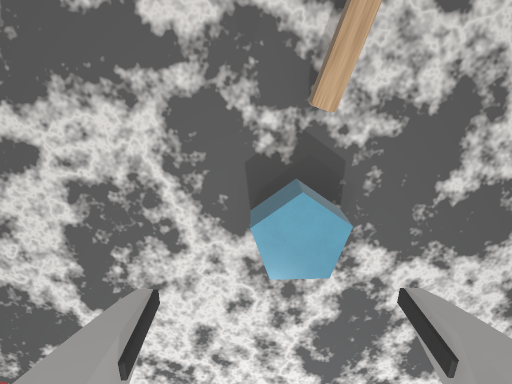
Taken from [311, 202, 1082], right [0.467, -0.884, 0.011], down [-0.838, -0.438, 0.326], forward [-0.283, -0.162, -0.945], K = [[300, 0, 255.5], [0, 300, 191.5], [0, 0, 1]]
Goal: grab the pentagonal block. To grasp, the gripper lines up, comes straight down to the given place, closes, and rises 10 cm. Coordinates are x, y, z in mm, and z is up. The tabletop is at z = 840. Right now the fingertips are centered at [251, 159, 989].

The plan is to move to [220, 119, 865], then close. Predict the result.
It's held firmly, and lifts cleanly.

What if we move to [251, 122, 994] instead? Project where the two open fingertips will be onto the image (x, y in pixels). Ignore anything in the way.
[248, 343] and [484, 342]

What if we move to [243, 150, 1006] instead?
[159, 358] and [426, 356]
